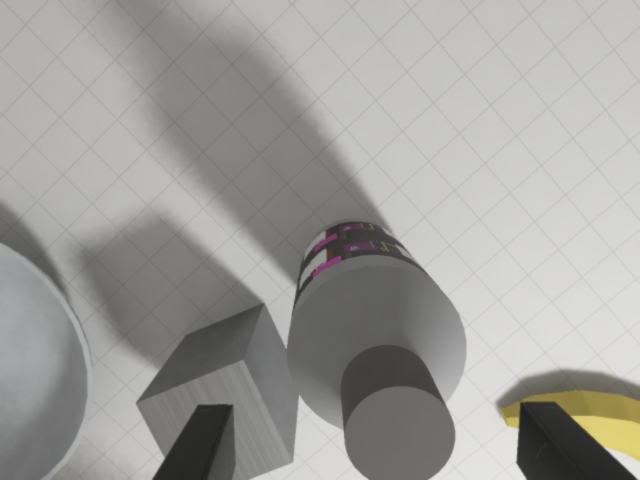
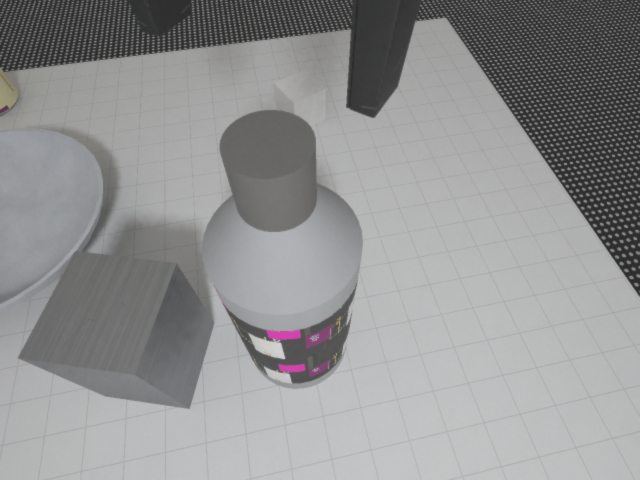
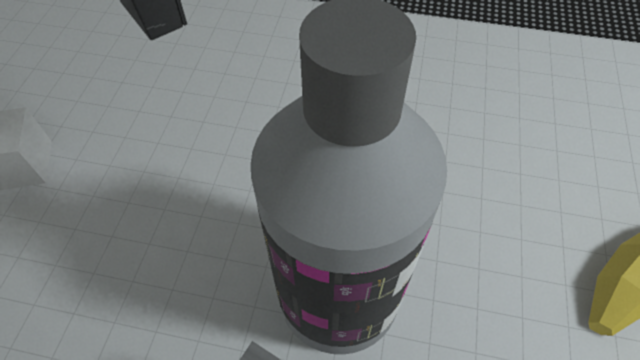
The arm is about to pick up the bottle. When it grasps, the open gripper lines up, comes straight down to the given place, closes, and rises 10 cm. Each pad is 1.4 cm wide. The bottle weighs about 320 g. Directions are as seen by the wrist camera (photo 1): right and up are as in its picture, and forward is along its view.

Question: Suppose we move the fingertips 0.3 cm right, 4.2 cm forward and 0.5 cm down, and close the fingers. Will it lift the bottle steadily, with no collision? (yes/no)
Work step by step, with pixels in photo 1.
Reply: Open fingertips: [269, 394] and [470, 392]
Their height above the table: 15.2 cm
Way in: clear.
The fingers overlap it by 2.3 cm from their tips.
Width at the pads: 2.8 cm
Once gripped, the pads press on it head-on.
Weight: about 320 g
Center of mass: [364, 308], 0.1 cm horizontally from the middle of where it's gripped
The pads can hold that.
Answer: yes

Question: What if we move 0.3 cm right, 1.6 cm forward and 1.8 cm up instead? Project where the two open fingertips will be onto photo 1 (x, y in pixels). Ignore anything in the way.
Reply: [257, 337] and [503, 335]

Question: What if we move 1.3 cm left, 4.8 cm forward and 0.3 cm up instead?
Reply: [220, 363] and [413, 361]
